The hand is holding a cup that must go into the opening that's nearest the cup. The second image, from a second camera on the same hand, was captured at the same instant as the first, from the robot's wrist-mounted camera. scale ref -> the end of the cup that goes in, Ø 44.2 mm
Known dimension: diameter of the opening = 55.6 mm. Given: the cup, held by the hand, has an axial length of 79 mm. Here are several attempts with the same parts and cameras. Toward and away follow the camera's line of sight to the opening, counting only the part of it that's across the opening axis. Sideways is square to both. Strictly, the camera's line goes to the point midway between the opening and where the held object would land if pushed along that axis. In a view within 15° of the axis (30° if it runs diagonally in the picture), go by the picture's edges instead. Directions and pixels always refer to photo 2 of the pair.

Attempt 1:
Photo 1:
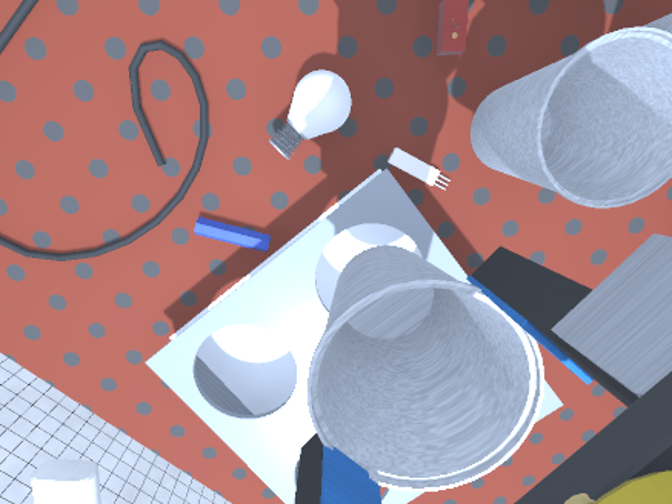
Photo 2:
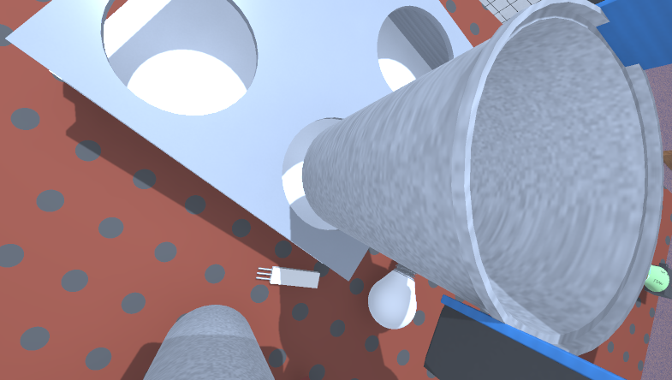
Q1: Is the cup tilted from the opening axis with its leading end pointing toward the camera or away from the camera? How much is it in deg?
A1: 0°

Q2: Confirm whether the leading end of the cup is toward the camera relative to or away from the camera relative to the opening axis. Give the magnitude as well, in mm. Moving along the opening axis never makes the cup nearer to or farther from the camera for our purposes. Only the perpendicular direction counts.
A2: toward, 4.5 mm

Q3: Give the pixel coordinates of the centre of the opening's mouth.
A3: (337, 174)

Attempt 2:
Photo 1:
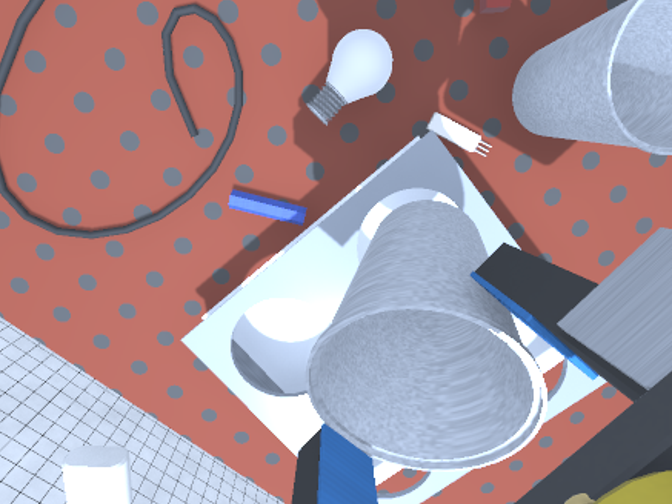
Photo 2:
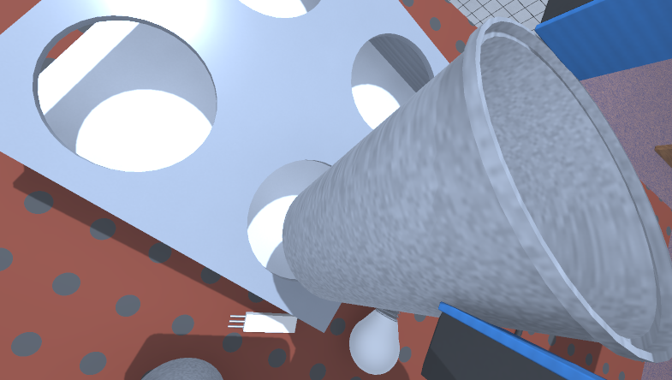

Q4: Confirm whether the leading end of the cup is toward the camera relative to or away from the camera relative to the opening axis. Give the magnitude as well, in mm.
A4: away, 2.6 mm

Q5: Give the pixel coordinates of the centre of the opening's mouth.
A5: (309, 220)

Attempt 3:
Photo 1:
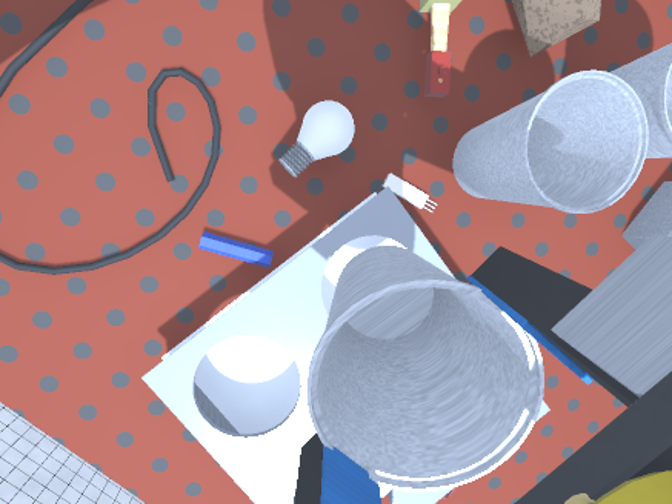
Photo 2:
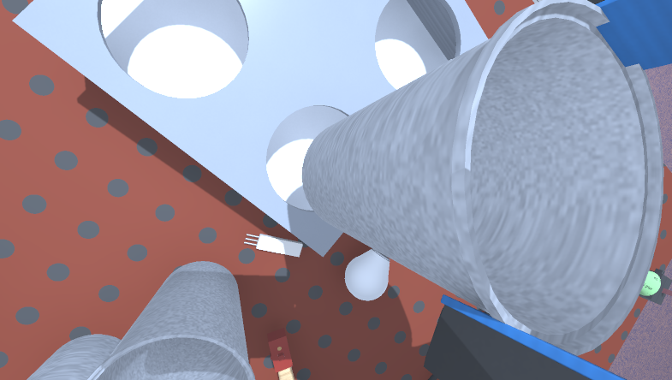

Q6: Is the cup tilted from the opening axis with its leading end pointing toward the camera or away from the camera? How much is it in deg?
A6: toward, 1°

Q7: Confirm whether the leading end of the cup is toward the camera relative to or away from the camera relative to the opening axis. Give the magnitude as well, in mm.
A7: away, 3.0 mm

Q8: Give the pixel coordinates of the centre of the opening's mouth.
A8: (320, 160)

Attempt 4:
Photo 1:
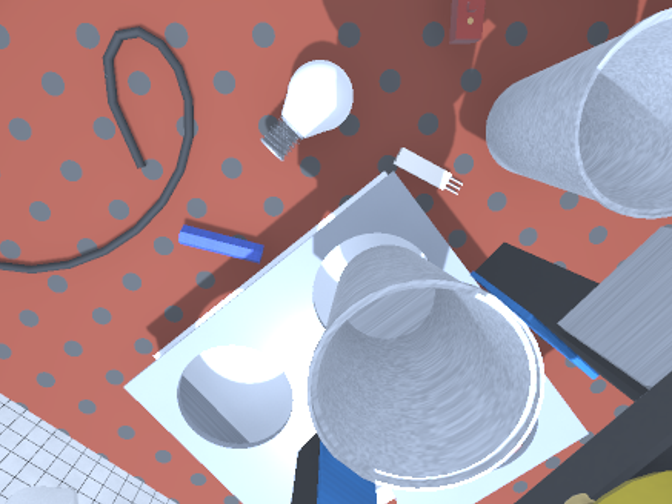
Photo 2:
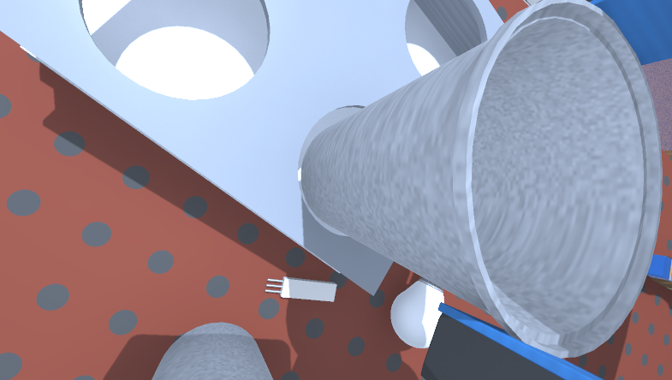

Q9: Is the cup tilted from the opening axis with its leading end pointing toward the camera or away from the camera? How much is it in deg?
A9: 0°

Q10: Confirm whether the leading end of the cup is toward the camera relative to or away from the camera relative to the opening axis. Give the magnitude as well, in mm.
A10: toward, 4.7 mm

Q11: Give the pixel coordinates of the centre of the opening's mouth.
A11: (360, 171)

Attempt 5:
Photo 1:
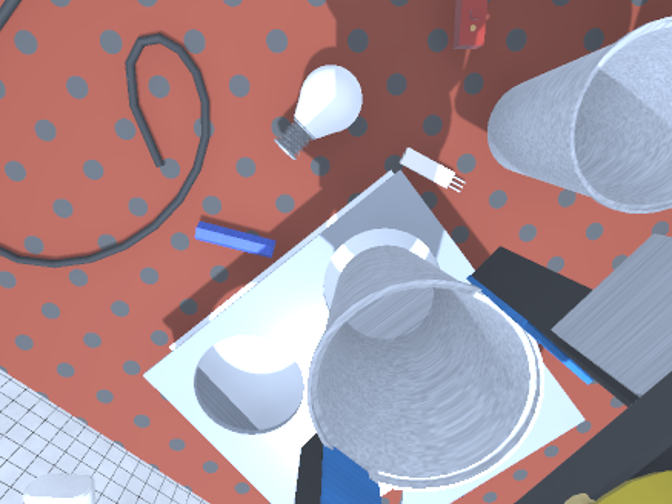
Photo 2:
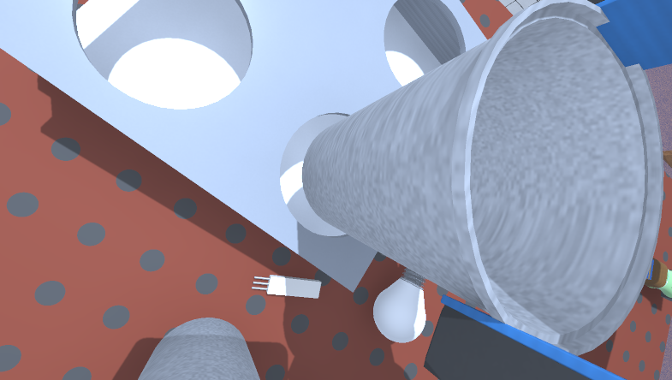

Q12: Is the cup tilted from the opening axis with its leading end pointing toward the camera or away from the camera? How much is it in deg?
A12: 0°

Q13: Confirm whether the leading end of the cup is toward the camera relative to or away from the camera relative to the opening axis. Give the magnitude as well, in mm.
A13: 0.0 mm

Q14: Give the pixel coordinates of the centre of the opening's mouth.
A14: (340, 175)

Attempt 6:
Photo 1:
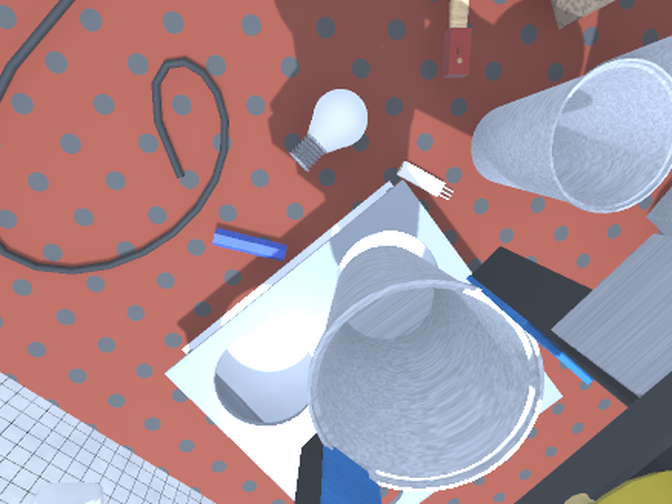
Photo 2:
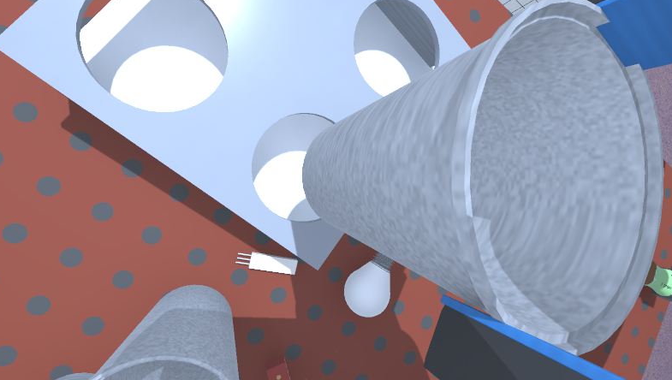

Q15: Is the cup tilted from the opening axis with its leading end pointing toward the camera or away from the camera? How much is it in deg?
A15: toward, 4°

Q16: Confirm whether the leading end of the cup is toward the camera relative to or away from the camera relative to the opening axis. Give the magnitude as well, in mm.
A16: away, 9.5 mm

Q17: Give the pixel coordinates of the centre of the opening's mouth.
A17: (308, 168)
